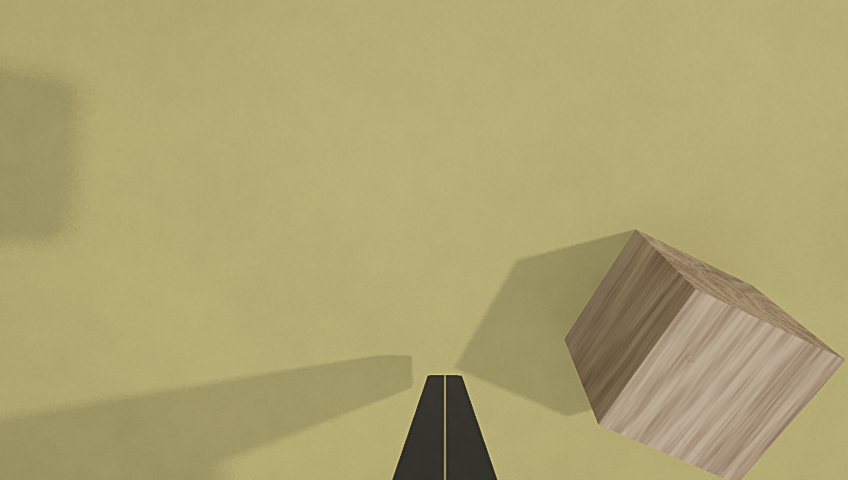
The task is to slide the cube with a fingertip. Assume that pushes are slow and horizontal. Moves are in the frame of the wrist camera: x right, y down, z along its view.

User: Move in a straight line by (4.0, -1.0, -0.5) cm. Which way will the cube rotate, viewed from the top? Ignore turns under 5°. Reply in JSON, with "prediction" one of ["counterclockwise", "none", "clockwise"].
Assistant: {"prediction": "none"}

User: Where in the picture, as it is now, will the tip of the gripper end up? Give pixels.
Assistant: (622, 351)

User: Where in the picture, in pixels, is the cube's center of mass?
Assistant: (683, 348)

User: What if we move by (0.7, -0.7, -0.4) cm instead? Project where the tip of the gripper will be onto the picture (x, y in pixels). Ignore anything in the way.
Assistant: (474, 364)

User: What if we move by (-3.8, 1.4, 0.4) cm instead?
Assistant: (287, 443)
